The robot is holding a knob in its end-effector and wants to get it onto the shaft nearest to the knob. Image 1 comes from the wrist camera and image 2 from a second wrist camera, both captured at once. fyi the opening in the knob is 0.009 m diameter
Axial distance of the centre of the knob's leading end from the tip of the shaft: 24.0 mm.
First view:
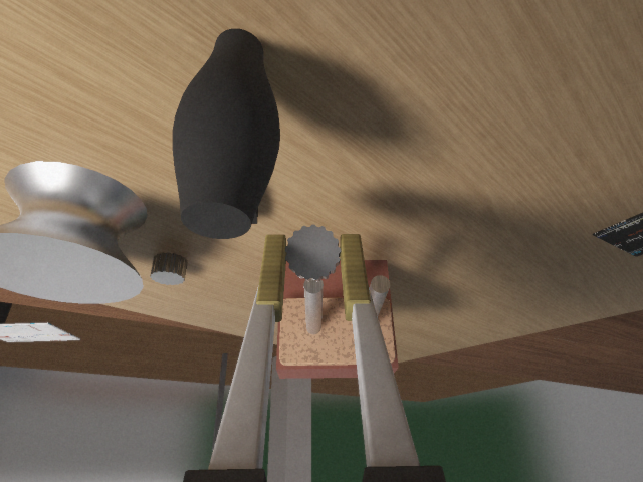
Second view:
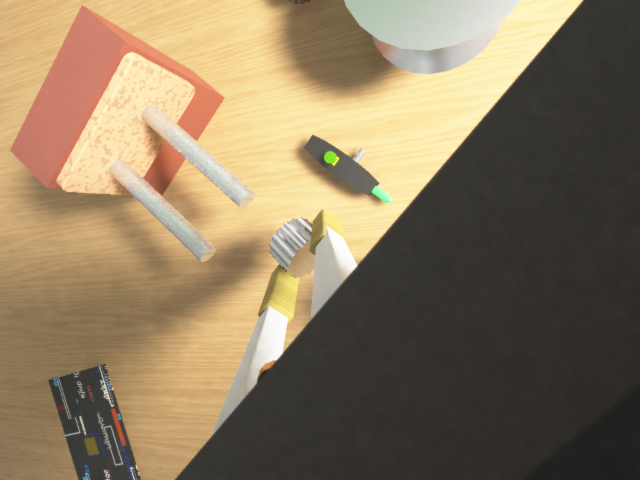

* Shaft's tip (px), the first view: (313,284)
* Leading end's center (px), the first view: (314,256)
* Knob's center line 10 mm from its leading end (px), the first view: (313,253)
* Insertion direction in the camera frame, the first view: [-0.01, 0.50, 0.87]
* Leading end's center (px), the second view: (290,238)
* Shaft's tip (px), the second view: (247,200)
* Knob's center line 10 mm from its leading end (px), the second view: (305,253)
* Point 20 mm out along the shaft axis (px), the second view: (282,231)
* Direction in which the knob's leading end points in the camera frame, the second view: [-0.62, -0.59, 0.51]
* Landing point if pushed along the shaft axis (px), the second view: (249,201)
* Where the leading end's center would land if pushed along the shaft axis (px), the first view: (314,281)
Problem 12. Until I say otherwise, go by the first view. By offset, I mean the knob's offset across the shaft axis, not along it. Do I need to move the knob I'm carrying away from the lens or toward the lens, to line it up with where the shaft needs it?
I need to move it toward the lens.
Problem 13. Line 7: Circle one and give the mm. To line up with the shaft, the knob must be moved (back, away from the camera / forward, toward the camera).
Forward, toward the camera, 2 mm
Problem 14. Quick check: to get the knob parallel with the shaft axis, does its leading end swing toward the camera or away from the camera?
Toward
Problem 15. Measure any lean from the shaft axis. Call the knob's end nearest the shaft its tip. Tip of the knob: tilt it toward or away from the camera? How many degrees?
Toward, 20°
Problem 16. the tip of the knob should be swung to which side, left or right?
left
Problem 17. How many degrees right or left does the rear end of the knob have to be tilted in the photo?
3° right.
